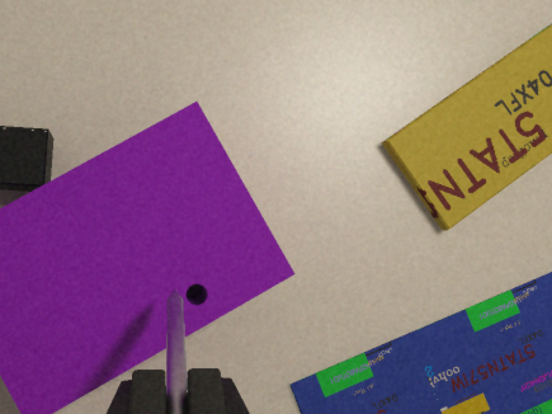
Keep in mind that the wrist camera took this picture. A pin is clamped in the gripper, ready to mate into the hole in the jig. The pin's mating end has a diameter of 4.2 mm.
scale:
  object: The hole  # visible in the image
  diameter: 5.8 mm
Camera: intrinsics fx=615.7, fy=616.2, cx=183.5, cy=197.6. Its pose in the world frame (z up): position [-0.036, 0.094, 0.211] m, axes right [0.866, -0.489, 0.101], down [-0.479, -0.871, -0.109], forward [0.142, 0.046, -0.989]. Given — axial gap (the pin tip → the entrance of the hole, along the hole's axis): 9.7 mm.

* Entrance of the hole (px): [196, 294]
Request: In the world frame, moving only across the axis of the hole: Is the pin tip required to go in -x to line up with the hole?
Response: No
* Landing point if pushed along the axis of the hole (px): [174, 287]
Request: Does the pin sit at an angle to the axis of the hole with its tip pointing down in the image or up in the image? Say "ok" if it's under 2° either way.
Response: Up
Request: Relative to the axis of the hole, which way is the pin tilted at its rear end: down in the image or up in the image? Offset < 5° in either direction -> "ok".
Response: Down
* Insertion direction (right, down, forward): [-0.04, 0.07, 1.00]
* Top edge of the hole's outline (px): [196, 284]
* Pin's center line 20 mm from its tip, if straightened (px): [176, 296]
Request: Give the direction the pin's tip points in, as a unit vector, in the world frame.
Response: [0.27, 0.34, -0.90]
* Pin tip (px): [174, 290]
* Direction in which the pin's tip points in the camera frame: [-0.02, -0.33, 0.95]
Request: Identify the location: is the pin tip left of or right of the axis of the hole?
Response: Left
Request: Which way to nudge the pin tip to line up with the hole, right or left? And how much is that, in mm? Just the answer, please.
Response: 6 mm right
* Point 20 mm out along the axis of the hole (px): [201, 301]
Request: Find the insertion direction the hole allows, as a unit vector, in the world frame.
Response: [0.08, 0.00, -1.00]
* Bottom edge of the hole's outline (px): [196, 305]
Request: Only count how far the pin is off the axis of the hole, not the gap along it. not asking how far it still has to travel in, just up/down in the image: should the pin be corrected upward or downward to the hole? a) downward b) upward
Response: a
